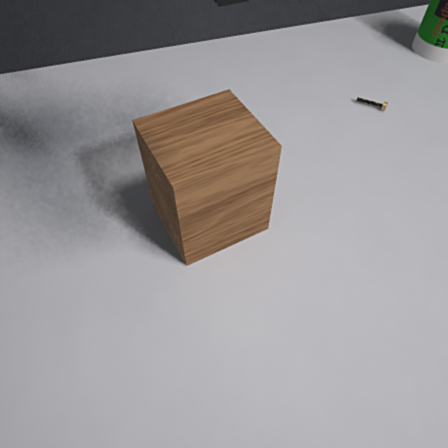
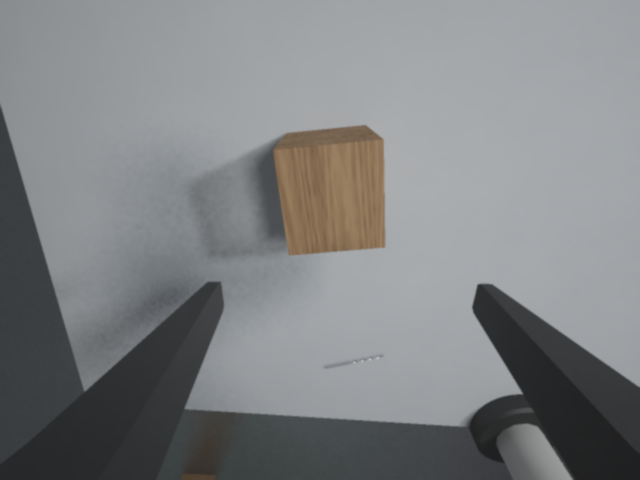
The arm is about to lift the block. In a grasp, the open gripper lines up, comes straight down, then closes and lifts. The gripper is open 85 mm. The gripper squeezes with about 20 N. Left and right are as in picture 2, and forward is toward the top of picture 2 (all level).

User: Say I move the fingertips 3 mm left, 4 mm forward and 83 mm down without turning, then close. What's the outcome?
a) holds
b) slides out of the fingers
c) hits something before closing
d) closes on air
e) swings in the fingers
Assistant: d

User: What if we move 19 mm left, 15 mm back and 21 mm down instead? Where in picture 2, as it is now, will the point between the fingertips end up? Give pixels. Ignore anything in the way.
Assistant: [298, 295]

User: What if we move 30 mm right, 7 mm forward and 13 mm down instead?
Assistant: [429, 258]

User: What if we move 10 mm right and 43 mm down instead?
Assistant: [364, 241]

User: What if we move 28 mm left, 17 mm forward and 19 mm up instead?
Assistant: [249, 280]

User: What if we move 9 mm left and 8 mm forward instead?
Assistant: [320, 273]

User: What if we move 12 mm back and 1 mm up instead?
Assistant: [347, 324]
